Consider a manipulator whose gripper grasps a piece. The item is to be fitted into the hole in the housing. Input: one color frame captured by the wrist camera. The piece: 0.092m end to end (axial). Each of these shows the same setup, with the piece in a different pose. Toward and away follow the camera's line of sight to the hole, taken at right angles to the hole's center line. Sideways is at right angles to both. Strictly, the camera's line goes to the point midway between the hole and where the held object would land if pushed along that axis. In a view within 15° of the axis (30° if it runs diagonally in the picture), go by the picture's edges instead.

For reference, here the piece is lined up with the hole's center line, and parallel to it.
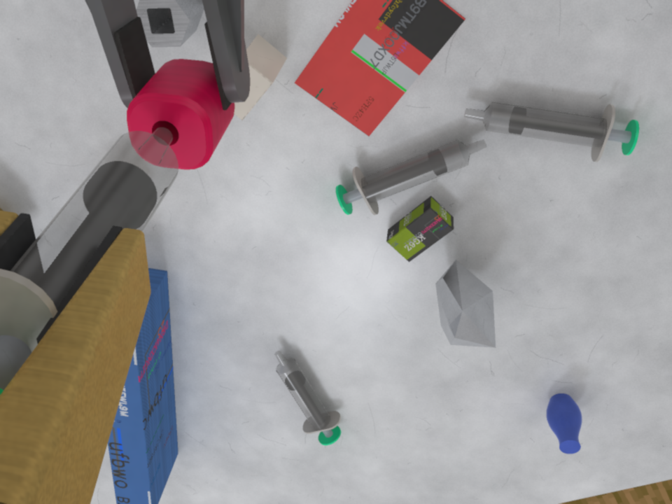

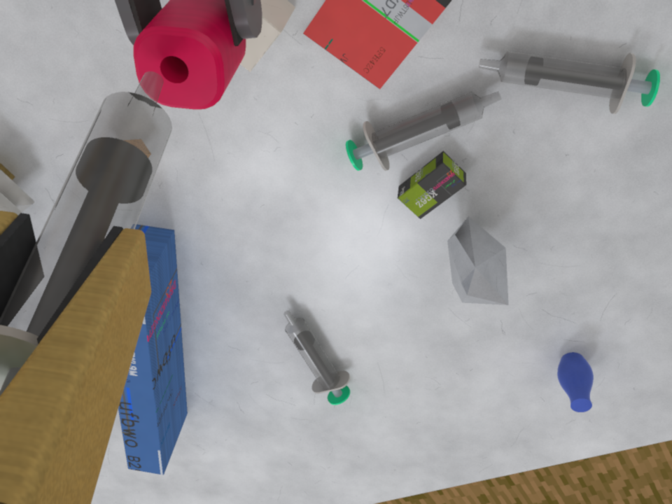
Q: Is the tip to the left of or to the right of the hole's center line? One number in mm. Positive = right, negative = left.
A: -2.5
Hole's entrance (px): (174, 69)
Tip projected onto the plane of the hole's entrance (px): (161, 68)
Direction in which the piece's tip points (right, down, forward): [0.15, -0.82, 0.56]

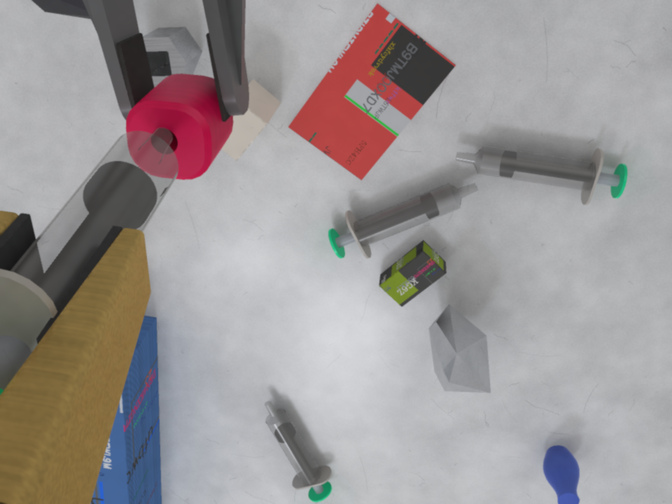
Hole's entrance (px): (164, 141)
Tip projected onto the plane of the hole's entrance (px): (164, 135)
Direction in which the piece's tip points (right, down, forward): [0.14, -0.60, 0.79]

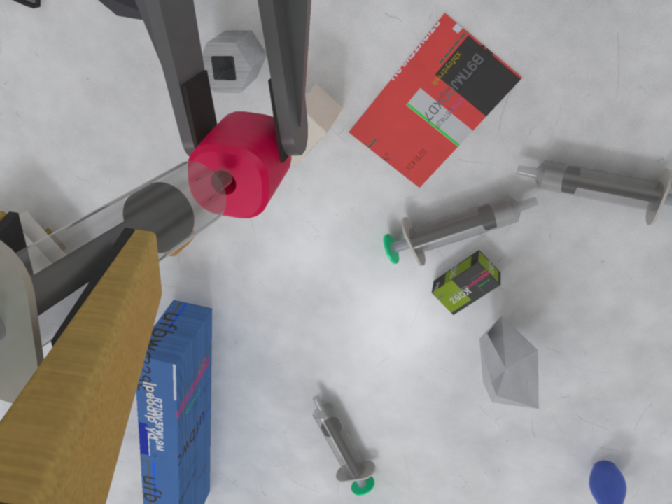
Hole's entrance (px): (223, 182)
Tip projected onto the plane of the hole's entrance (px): (228, 170)
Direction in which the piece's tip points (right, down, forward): [0.38, -0.41, 0.83]

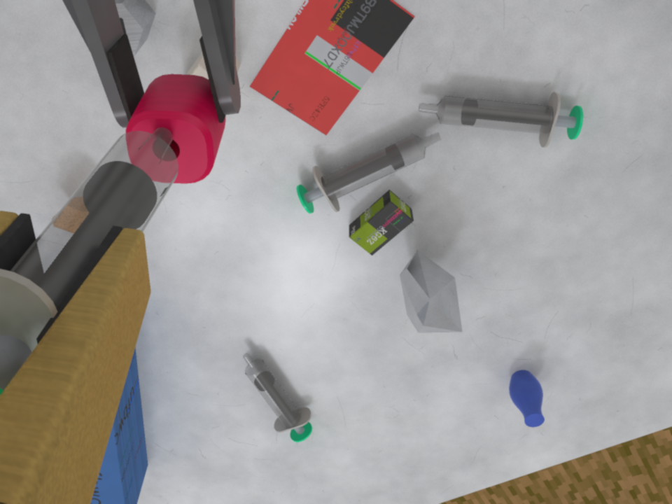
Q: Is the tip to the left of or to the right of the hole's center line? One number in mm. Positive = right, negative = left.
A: -1.9
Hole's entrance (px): (166, 149)
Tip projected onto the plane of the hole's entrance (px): (163, 135)
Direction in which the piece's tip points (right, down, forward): [0.14, -0.60, 0.79]

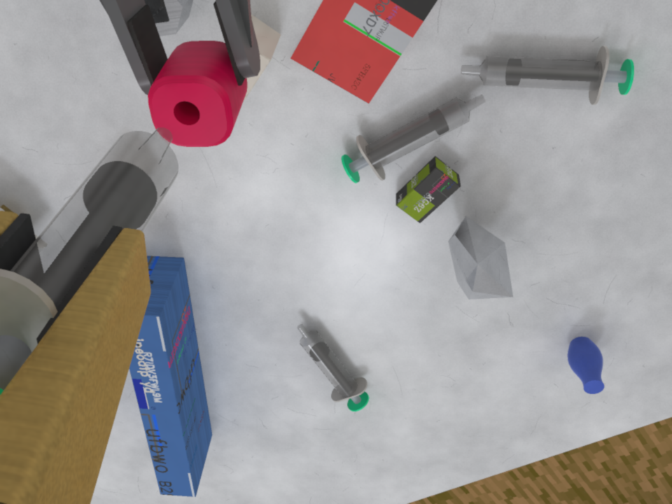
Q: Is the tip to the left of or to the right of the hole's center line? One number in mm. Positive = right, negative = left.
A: -2.7
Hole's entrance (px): (186, 113)
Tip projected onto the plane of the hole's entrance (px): (175, 113)
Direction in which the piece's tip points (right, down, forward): [0.14, -0.60, 0.79]

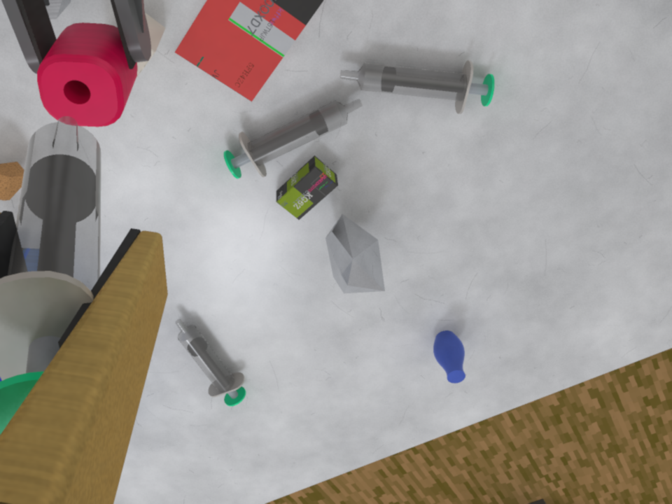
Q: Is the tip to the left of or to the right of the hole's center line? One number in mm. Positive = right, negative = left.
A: 1.5
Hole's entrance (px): (77, 92)
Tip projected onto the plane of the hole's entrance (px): (84, 91)
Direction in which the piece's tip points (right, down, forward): [-0.24, -0.63, 0.74]

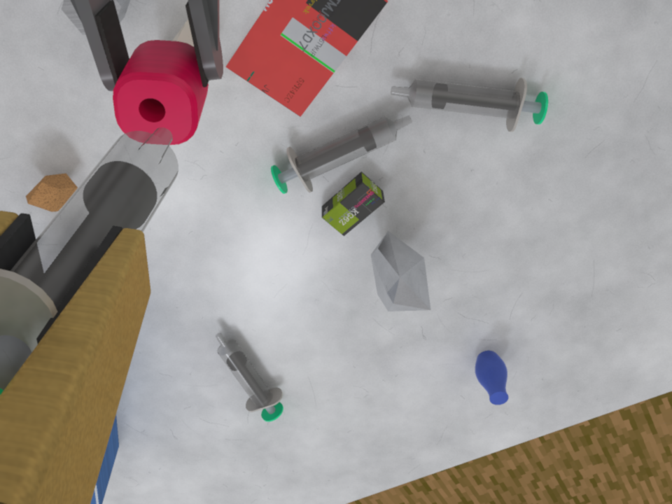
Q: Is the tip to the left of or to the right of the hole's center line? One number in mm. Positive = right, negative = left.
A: 5.1
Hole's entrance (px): (152, 110)
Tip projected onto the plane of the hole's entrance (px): (172, 111)
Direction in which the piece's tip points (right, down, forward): [0.14, -0.60, 0.79]
